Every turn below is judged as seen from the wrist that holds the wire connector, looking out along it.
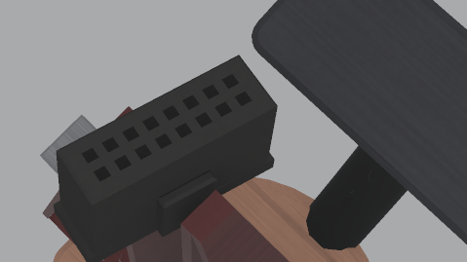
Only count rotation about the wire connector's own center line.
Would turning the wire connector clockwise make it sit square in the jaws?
Yes
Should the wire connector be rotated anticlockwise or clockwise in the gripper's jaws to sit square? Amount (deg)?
13° clockwise
